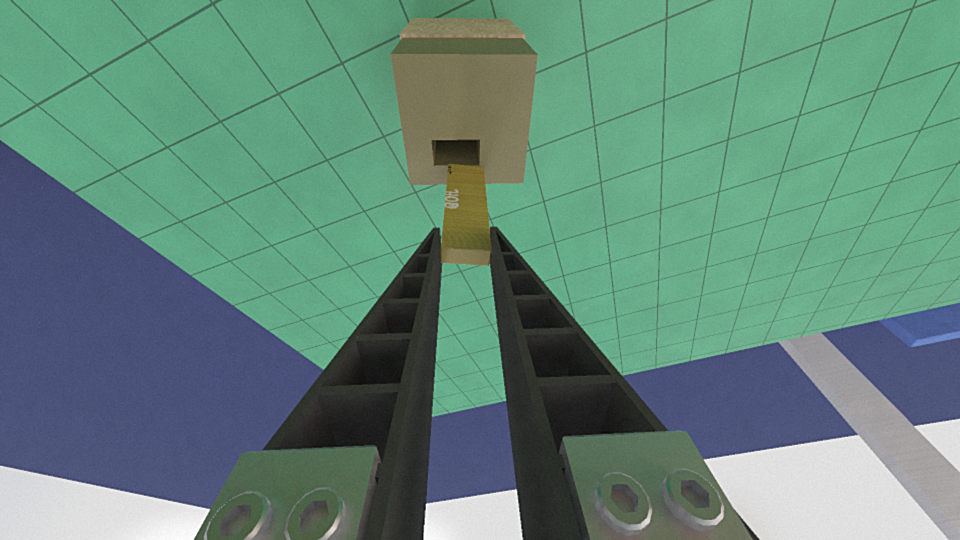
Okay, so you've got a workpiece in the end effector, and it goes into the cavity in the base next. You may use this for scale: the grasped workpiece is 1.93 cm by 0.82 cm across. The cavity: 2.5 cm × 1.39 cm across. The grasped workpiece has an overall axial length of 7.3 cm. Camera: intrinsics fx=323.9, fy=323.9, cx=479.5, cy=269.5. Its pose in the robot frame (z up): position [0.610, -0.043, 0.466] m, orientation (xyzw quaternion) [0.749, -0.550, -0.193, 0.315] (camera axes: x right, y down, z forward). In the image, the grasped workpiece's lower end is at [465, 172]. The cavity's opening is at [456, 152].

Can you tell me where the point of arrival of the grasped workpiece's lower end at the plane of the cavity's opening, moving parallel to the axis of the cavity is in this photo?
[465, 171]
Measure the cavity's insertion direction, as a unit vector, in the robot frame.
[0.00, 0.00, -1.00]
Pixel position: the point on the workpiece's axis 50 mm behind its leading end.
[465, 223]
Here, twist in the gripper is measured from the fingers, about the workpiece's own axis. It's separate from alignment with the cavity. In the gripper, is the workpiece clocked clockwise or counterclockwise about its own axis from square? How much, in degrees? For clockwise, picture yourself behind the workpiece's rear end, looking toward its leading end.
clockwise, 6 deg
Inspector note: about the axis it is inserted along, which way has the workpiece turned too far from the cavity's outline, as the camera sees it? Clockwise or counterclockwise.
clockwise
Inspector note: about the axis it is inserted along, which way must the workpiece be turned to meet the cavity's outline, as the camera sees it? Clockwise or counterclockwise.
counterclockwise
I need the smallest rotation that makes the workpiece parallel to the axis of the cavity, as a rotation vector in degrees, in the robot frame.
[2, 0, 0]
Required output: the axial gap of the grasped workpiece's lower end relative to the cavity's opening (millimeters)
0.4 mm
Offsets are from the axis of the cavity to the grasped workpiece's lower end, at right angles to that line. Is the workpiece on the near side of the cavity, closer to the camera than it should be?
No
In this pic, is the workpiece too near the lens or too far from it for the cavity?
Too far
